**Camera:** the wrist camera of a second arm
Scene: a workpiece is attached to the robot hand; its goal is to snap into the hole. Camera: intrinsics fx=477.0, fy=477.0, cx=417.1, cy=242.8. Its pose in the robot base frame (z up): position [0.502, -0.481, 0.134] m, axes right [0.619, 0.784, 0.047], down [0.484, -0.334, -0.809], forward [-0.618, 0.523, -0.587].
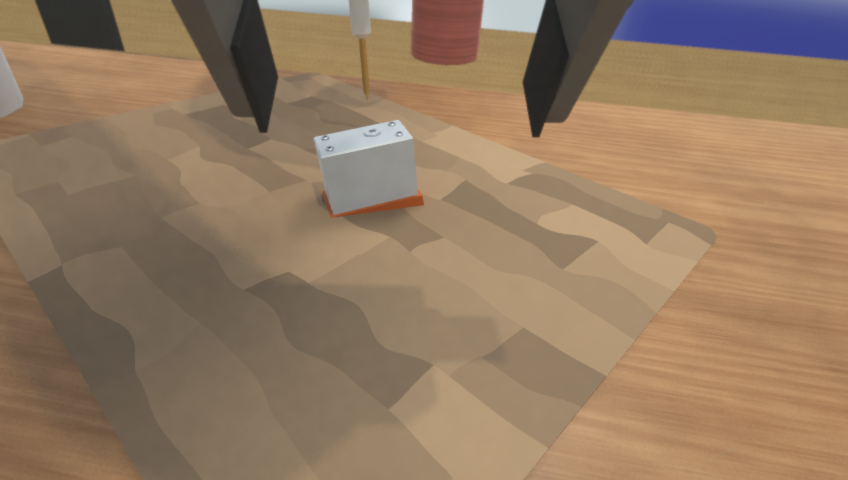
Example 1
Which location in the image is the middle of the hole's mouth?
(372, 130)
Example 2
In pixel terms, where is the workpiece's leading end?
(367, 99)
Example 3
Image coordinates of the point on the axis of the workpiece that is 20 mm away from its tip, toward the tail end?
(363, 57)
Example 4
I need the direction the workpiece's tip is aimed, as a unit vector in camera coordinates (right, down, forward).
[0.03, 0.82, 0.57]
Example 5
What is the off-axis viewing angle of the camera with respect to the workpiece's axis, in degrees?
72.6
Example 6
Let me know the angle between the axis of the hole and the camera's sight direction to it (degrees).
65.7
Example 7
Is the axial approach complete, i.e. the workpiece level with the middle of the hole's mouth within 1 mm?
No
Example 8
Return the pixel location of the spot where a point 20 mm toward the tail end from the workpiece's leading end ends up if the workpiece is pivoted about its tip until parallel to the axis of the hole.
(361, 58)
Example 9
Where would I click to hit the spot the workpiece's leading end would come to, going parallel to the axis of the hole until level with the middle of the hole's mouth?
(371, 127)
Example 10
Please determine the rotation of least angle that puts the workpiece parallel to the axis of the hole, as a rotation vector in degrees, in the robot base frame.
[4, 1, 0]
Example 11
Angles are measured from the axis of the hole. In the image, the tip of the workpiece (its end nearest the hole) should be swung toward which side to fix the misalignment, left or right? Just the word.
right
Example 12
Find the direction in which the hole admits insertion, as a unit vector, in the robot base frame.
[0.04, 0.12, -0.99]
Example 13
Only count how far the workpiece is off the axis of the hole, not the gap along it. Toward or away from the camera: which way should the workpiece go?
Toward the camera
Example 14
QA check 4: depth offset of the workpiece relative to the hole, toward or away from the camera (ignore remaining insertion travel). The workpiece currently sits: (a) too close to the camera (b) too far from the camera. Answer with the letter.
b
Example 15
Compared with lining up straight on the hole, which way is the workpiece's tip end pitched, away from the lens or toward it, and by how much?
Toward the lens, 3.5°
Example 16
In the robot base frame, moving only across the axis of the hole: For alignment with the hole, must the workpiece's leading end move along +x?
Yes
